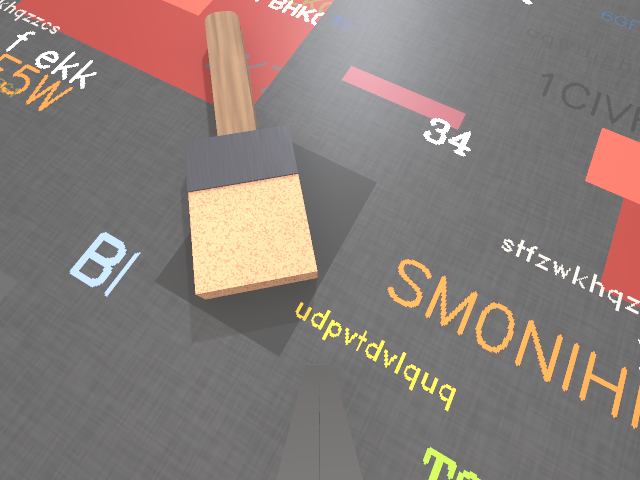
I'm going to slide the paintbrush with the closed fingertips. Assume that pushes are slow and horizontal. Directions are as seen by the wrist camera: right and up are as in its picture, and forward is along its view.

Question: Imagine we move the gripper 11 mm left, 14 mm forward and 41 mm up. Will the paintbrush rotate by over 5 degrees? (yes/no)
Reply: no
